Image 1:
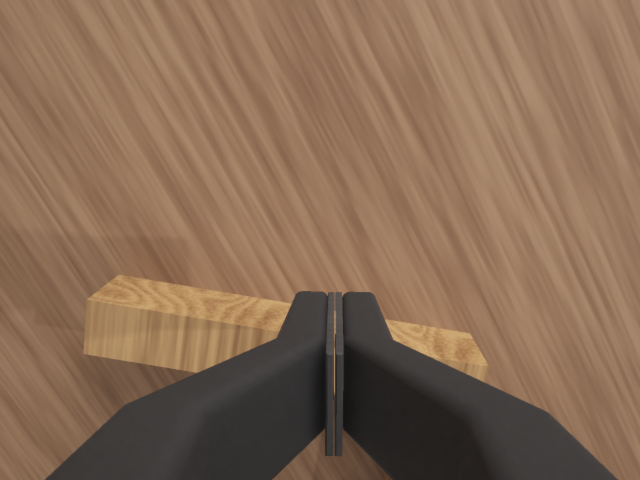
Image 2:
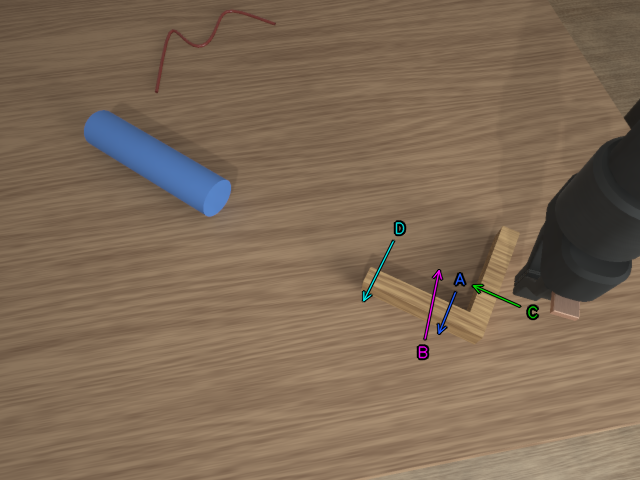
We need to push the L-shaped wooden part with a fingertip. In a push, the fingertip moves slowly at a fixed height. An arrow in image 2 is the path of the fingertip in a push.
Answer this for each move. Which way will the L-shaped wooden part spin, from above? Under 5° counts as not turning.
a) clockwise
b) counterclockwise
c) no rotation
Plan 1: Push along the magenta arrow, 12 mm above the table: a
